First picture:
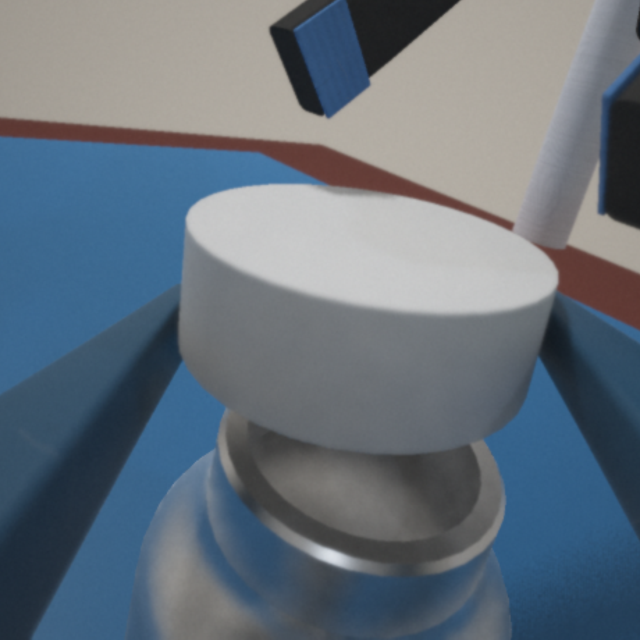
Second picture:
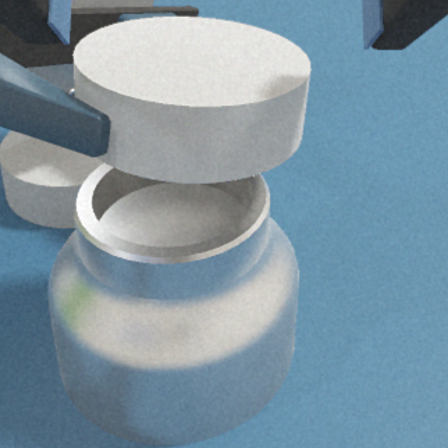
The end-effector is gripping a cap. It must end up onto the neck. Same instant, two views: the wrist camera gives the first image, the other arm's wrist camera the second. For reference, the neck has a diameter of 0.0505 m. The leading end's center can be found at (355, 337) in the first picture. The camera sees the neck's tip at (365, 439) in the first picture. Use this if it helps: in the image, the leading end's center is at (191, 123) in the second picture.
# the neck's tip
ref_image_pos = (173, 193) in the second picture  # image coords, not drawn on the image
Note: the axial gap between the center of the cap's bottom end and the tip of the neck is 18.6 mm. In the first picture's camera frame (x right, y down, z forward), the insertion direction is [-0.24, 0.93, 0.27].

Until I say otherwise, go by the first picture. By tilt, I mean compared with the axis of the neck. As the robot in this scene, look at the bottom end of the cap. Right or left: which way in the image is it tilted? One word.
right
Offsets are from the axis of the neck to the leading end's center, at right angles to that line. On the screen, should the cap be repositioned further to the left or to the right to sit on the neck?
It should be repositioned further to the right.
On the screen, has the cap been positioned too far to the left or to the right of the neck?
It has been positioned too far to the left.
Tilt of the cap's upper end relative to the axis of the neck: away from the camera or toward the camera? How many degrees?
toward, 1.0 deg
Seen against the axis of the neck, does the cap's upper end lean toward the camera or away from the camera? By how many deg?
toward, 1.0 deg
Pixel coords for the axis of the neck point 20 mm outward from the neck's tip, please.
(395, 340)
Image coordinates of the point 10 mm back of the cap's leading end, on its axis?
(365, 282)
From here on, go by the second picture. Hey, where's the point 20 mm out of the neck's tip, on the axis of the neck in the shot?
(170, 127)
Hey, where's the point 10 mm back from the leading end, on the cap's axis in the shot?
(193, 87)
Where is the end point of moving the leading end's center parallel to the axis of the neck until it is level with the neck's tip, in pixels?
(193, 183)
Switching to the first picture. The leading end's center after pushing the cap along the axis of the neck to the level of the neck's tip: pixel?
(330, 430)
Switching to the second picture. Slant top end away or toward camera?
toward
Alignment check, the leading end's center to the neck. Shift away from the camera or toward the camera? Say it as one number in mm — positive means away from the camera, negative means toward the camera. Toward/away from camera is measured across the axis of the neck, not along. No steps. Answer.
-3.7
